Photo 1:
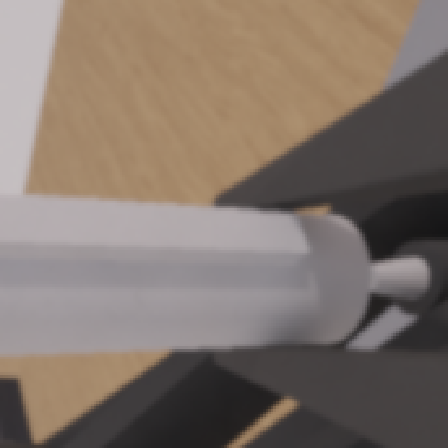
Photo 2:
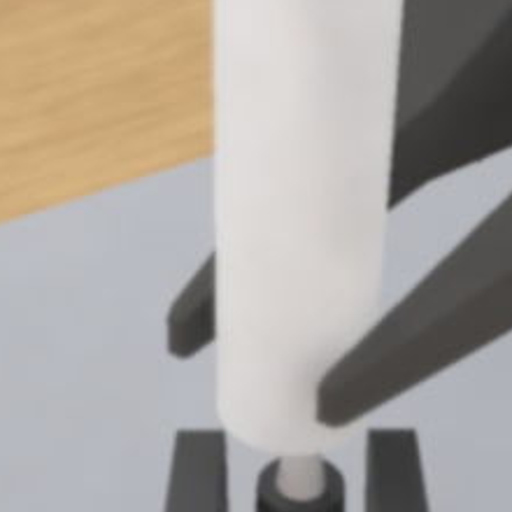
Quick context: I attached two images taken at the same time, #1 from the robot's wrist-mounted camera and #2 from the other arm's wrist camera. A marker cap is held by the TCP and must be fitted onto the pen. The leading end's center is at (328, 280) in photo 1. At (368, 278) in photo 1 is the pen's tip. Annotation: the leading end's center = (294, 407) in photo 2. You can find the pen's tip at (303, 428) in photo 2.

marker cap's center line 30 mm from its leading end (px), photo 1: (73, 276)
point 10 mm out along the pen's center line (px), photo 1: (296, 276)
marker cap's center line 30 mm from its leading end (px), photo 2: (304, 106)
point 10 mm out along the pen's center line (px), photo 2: (306, 342)
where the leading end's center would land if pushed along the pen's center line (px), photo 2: (292, 440)
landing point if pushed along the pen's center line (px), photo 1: (356, 280)
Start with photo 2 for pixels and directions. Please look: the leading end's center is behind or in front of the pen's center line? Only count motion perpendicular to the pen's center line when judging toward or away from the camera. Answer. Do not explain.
in front
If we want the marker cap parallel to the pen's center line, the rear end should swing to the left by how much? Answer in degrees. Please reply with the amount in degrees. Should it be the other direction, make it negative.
0.0
